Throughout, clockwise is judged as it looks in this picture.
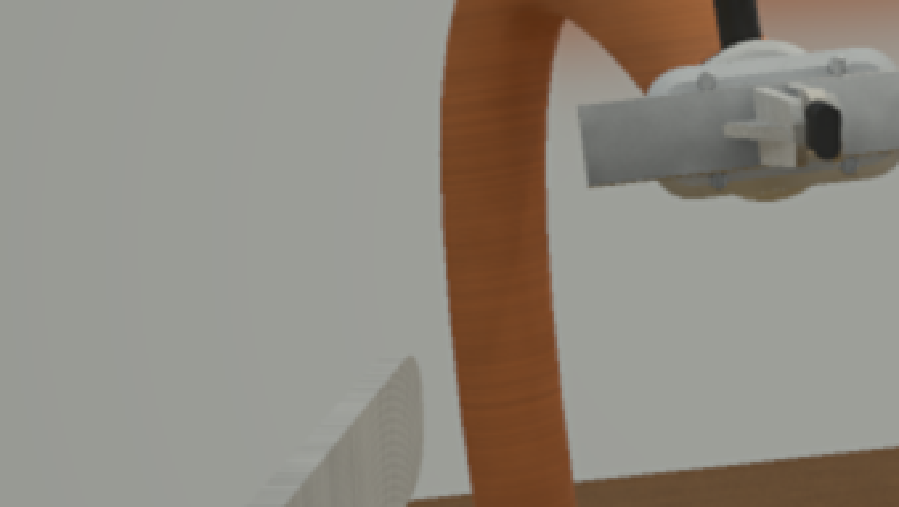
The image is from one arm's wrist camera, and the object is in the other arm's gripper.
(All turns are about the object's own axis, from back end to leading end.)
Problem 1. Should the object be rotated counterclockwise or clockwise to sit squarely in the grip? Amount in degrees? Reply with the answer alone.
7 deg counterclockwise
